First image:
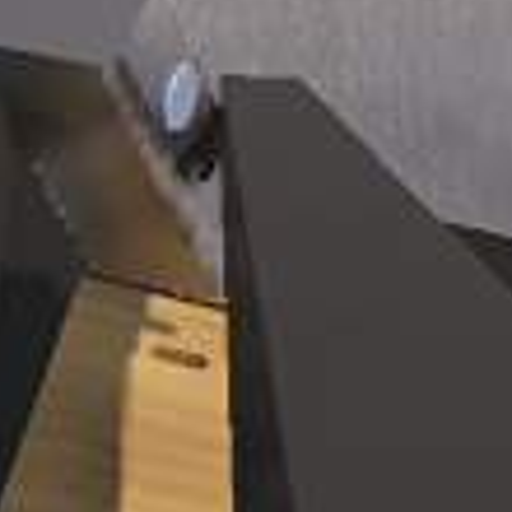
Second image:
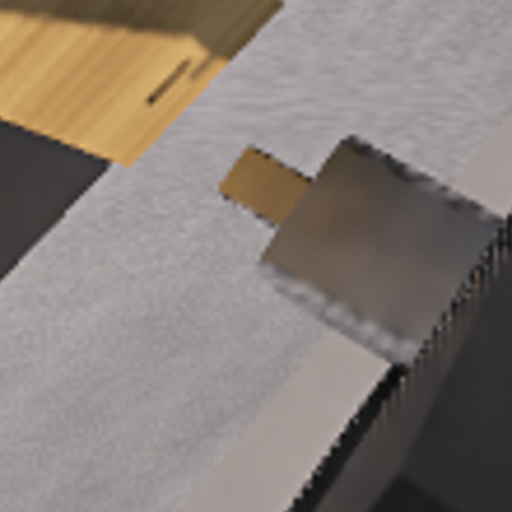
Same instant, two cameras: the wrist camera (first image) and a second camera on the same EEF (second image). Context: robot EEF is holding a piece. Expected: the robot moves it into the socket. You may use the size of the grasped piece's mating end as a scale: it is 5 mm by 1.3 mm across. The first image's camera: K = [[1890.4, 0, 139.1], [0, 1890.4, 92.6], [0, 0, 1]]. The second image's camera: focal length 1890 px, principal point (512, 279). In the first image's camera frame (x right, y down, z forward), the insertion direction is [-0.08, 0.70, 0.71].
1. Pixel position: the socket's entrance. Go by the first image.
(178, 357)

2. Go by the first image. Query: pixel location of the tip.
(201, 293)

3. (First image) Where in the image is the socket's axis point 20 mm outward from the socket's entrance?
(200, 210)

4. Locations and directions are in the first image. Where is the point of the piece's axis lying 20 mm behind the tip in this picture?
(143, 174)

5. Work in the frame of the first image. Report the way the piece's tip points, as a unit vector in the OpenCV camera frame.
[0.25, 0.54, 0.80]

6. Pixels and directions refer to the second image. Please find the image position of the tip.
(235, 170)

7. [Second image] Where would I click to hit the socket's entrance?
(169, 80)

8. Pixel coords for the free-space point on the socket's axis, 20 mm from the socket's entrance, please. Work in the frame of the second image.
(330, 249)

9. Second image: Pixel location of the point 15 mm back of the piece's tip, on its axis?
(371, 248)

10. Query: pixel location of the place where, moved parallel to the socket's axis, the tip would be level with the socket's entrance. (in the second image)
(160, 91)

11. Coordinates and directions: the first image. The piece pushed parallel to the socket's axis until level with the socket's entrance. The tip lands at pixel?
(191, 359)

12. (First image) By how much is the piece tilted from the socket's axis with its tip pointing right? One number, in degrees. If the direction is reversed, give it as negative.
17

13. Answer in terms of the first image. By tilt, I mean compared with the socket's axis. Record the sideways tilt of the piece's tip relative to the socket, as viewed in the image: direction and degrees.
Right, 17°

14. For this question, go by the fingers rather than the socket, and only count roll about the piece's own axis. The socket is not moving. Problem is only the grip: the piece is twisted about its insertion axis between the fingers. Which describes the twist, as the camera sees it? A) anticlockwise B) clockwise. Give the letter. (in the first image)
B

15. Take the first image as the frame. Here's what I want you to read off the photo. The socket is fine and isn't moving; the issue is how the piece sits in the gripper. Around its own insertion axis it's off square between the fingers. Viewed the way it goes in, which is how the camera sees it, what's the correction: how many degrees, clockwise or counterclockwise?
20 degrees counterclockwise

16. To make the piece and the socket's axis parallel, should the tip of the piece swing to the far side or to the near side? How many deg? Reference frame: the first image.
13° to the near side

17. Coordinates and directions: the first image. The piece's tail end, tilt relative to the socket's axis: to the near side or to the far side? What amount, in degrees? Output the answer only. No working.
13° to the near side

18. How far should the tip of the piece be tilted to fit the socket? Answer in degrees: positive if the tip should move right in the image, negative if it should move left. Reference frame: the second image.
+13°

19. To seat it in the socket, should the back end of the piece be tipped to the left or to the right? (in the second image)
left

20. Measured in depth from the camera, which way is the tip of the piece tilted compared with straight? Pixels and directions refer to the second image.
Away from the camera

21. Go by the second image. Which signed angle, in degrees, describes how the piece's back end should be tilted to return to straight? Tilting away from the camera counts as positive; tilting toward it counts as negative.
+17°
